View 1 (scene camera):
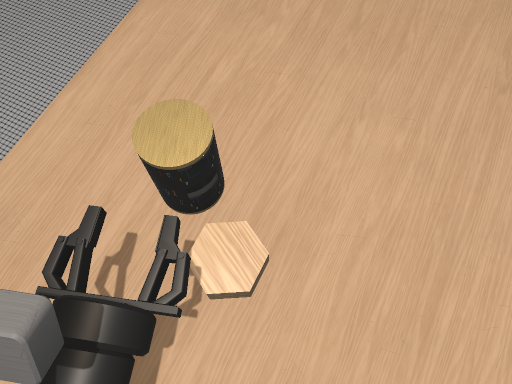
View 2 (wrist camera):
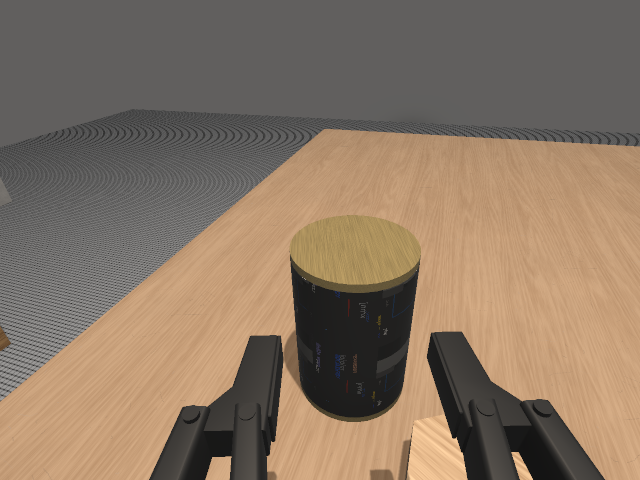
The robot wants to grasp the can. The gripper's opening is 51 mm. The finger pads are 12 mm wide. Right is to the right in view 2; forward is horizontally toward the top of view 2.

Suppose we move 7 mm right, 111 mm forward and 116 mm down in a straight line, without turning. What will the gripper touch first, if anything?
The can
